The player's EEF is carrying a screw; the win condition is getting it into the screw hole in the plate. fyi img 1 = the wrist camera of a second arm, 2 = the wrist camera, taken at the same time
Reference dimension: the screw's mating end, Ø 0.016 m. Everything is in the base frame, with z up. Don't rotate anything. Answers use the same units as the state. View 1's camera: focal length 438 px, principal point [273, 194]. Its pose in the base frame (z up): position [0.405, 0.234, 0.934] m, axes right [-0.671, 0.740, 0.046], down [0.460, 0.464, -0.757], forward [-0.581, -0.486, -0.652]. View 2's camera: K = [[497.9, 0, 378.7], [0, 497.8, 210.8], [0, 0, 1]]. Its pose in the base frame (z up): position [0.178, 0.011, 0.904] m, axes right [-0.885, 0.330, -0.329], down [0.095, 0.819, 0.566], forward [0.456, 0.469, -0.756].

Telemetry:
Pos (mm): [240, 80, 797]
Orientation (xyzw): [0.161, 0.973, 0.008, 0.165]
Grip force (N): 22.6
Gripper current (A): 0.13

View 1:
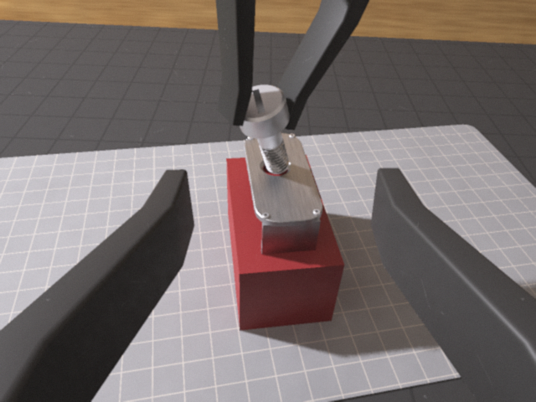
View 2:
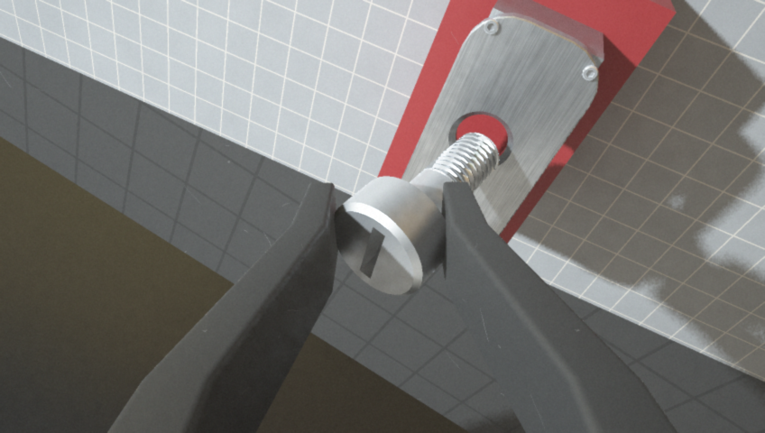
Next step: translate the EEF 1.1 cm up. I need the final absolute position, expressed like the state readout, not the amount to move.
[240, 80, 808]
